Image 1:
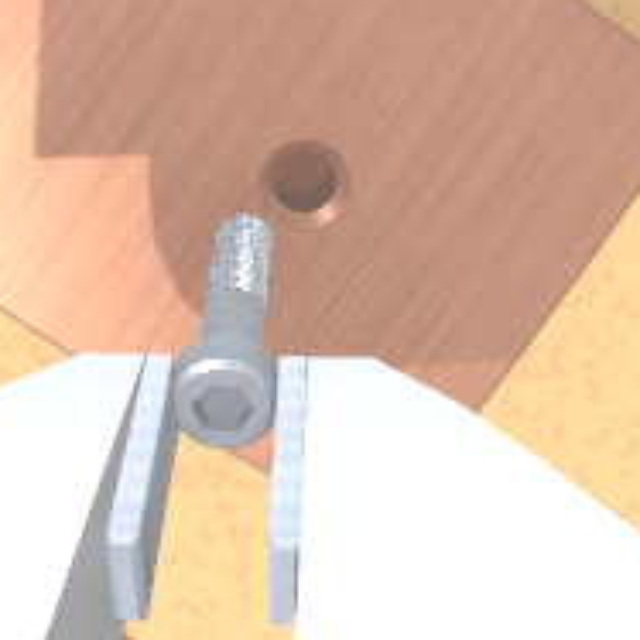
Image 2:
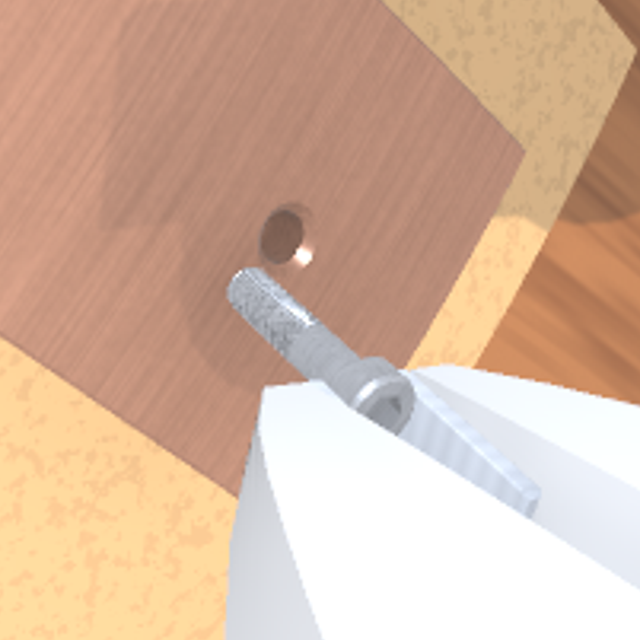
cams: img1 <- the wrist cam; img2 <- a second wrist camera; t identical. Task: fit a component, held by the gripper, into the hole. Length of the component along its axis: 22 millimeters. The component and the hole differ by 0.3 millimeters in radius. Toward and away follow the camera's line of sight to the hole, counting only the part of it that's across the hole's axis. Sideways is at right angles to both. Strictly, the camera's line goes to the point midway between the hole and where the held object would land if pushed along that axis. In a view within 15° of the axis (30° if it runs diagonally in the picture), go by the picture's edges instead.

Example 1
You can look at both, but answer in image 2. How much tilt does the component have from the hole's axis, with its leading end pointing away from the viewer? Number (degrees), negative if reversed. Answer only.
0.6
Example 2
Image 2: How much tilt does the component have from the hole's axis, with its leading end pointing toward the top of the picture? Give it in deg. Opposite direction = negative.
10.6
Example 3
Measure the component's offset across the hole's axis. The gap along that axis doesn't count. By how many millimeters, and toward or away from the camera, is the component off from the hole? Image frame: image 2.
2.6 mm toward the camera.
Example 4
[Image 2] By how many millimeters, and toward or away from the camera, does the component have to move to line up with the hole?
2.6 mm away from the camera.
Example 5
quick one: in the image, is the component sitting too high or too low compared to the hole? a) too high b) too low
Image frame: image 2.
b
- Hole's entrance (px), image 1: [305, 184]
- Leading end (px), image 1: [244, 237]
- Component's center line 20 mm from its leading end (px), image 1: [225, 386]
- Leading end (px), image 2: [246, 287]
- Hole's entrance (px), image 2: [288, 239]
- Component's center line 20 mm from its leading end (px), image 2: [366, 400]
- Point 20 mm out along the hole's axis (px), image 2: [437, 296]
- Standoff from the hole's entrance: 0.0005 m
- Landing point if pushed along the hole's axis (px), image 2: [243, 286]
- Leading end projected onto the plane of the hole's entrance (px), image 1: [244, 235]
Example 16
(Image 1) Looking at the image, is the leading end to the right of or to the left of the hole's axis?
Left
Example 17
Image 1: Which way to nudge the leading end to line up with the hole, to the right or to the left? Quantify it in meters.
Right, 0.0048 m
